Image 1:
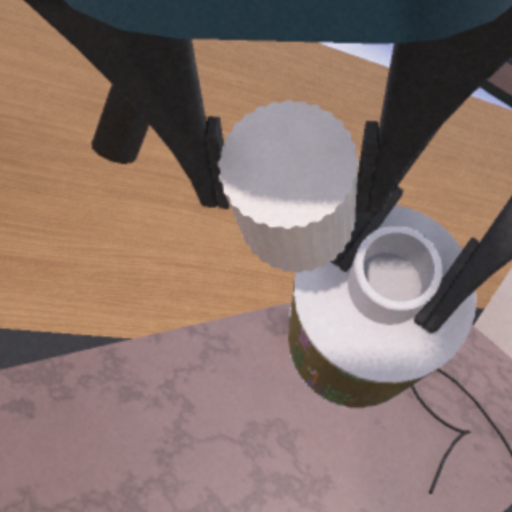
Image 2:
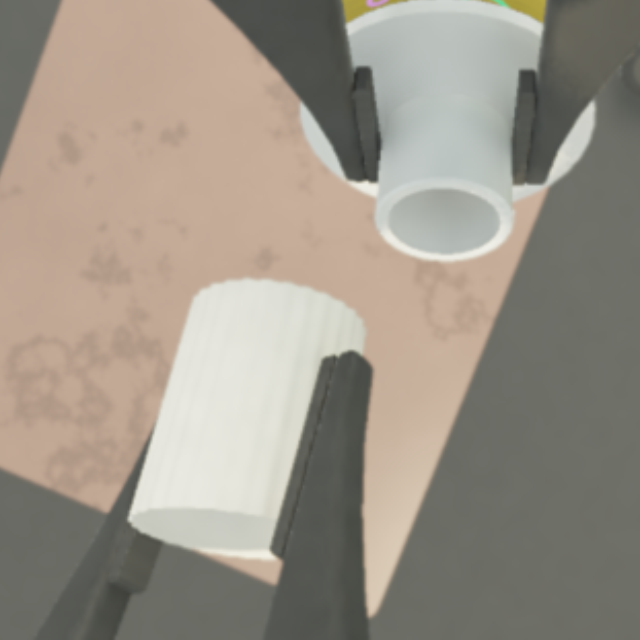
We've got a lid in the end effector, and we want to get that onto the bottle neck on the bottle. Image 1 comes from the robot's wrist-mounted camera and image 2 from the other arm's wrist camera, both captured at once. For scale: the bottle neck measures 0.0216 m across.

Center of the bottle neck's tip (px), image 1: (398, 266)
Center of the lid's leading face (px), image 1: (297, 217)
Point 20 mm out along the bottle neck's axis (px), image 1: (414, 240)
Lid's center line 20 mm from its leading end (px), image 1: (291, 184)
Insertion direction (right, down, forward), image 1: [-0.03, 0.38, 0.93]
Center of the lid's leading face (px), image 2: (279, 321)
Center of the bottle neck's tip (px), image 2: (444, 223)
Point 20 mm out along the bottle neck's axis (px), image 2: (440, 339)
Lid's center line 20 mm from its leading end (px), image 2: (250, 452)
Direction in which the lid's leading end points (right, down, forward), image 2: [0.08, -0.80, 0.60]
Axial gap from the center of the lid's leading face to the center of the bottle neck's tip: 13 mm
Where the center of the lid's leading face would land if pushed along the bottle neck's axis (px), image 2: (291, 252)
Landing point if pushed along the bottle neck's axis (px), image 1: (295, 235)

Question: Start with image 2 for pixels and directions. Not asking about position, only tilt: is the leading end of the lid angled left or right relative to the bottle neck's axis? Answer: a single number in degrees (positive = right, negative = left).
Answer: 3.3

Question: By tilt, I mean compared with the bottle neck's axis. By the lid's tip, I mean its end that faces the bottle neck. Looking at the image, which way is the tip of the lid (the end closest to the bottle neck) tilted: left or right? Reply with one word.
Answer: right

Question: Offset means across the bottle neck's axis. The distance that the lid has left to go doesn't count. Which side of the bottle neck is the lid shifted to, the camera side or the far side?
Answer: The far side, 12 mm.

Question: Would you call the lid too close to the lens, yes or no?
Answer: No

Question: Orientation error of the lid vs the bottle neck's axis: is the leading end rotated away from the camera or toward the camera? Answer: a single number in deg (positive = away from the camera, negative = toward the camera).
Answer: -4.3
